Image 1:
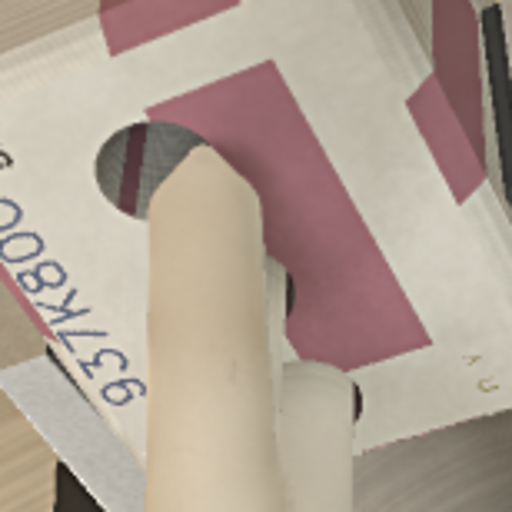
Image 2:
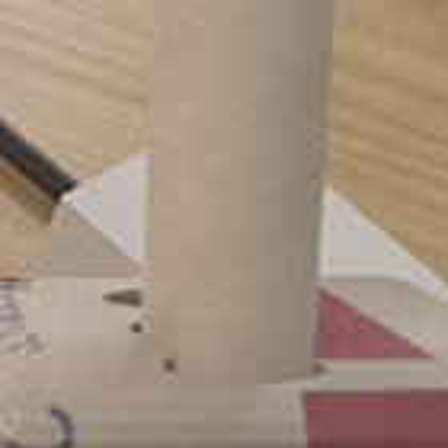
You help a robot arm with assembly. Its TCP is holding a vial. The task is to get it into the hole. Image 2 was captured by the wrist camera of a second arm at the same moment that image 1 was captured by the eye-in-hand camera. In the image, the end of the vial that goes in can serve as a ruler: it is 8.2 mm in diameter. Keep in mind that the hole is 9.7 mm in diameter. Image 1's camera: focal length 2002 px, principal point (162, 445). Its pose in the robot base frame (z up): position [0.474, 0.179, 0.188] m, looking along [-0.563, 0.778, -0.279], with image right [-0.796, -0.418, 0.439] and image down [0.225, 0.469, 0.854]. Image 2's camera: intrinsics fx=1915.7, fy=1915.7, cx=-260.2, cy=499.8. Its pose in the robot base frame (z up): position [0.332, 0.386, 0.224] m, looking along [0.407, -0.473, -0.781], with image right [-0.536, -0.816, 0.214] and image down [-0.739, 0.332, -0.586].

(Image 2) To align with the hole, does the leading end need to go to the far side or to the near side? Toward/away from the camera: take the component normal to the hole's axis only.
Near side
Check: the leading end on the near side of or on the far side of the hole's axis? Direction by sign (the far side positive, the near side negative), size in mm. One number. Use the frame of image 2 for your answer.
1.2
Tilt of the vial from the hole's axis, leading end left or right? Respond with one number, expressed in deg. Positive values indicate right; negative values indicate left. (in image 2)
-5
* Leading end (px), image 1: (203, 156)
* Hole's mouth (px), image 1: (158, 173)
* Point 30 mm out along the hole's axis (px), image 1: (121, 452)
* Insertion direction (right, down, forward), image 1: [0.08, -0.71, 0.70]
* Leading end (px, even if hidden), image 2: (224, 288)
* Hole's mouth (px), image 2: (168, 298)
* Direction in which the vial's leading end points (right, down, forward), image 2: [-0.07, 0.96, 0.26]
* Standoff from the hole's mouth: 0.7 mm
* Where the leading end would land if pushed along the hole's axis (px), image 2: (223, 297)
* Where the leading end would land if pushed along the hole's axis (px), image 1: (203, 151)
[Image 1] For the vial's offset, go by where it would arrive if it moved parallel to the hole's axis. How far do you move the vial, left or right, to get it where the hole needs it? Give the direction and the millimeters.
3.2 mm left
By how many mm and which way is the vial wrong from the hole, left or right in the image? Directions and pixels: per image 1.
3.2 mm right
